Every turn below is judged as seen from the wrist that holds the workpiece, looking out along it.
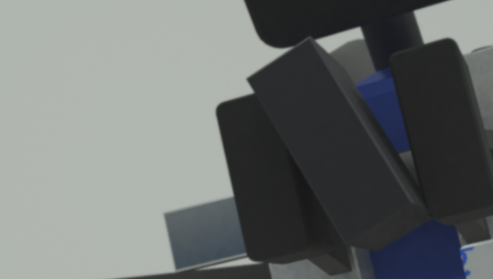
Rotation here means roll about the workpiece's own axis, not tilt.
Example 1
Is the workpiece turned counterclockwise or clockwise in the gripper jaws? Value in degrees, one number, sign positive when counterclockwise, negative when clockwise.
-18
